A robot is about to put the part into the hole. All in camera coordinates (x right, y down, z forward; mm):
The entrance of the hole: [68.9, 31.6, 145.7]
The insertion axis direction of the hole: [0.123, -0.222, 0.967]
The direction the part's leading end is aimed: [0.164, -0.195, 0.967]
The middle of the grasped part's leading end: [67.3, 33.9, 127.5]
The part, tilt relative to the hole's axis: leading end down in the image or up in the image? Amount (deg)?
Down, 1.5 deg
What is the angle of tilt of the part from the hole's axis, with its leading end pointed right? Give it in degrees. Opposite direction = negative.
2.4
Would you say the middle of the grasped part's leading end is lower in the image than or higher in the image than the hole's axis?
Higher
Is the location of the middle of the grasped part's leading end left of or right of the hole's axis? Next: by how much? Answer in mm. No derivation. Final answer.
Right, 0.6 mm
